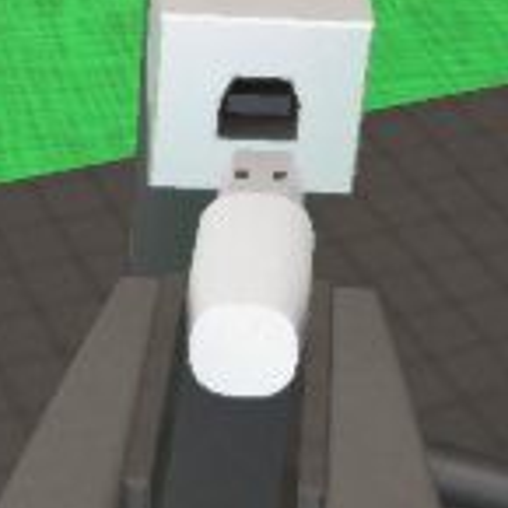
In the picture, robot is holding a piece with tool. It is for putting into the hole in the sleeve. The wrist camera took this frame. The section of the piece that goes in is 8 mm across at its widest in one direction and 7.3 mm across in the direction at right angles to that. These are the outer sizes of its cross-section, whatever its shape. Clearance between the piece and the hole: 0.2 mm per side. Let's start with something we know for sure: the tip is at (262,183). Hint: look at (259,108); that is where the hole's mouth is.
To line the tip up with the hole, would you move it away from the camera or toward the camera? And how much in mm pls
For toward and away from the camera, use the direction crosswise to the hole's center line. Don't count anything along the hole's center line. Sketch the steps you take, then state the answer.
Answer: Tip at (262,183), hole at (259,108)
Gap along the axis ≈ 9.9 mm
Pushed straight in, it lands at (257,127)
Its miss has a component of 18.0 px away from the camera
Scale that way ≈ 8.29 px/mm
Offset = 18.0 / 8.29 = 2.2 mm
=> toward, 2.2 mm
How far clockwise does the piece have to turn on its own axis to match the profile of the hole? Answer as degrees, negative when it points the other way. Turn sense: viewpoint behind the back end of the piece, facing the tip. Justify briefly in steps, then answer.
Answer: Across its tip, its midline runs from (221,181) to (303,185)
Matched to the hole, that would run from (221,179) to (303,187)
So it's rolled about 3° counterclockwise
=> +3
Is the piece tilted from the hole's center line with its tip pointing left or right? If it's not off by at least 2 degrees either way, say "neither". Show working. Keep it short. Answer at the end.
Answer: Tip at (262,183)
30 mm back along its center line: (243,345)
If it were straight, that would be at (281,389)
The difference has a component of 33.2 px left
At about 12.07 px/mm, that's 33.2 / 12.07 = 2.8 mm
Its back end leans asin(2.8 / 30) = 5° that way, so its tip points right
=> right
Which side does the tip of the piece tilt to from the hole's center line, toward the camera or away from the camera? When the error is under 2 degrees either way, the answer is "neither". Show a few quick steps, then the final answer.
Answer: If it were straight, the piece would be seen about 35° from end-on
It's seen about 26° from end-on
Its back end leans 35 - 26 = 9° toward the camera, so its tip points away from the camera
=> away
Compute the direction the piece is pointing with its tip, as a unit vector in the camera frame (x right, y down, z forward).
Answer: [0.04, -0.36, 0.93]
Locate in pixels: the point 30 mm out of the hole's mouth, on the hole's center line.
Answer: (276,294)
